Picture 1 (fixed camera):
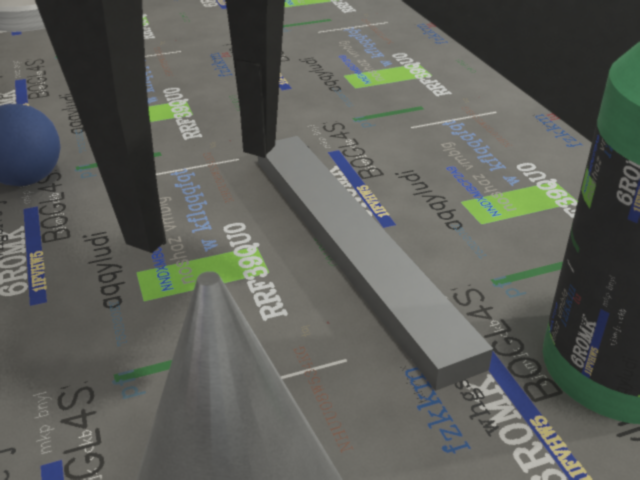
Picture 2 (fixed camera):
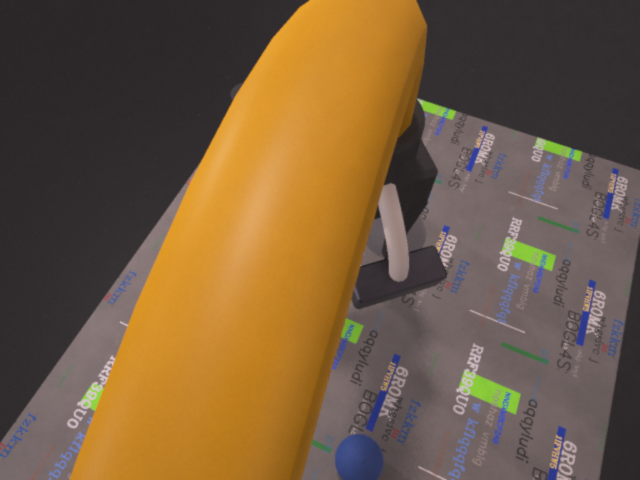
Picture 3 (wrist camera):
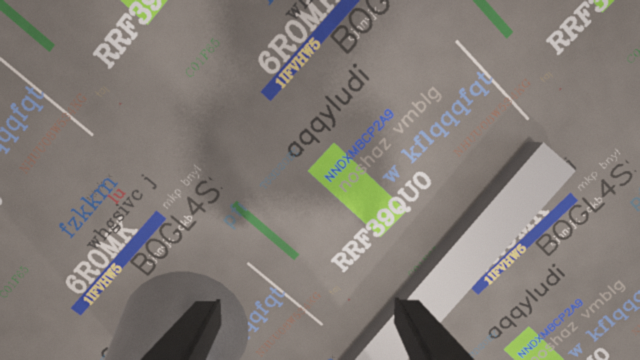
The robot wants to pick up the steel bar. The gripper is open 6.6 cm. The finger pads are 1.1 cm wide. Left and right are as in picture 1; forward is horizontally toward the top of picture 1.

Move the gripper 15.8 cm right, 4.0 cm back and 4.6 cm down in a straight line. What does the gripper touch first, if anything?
The bottle
